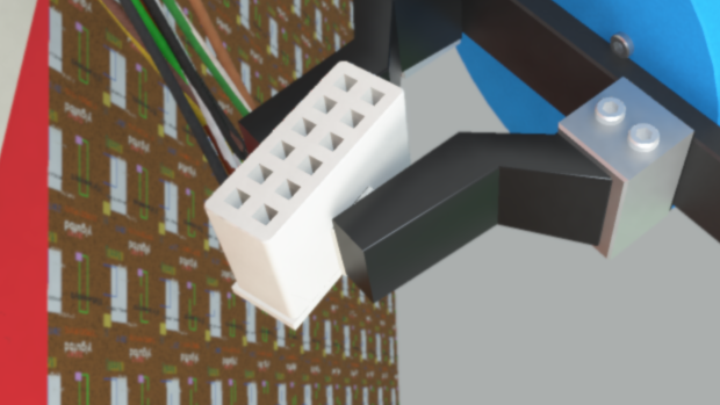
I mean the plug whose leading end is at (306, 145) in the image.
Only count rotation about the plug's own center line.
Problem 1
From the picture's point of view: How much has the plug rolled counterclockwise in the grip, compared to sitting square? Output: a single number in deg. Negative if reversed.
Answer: 16

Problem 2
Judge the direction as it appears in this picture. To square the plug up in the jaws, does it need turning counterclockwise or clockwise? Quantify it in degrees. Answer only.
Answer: 16° clockwise
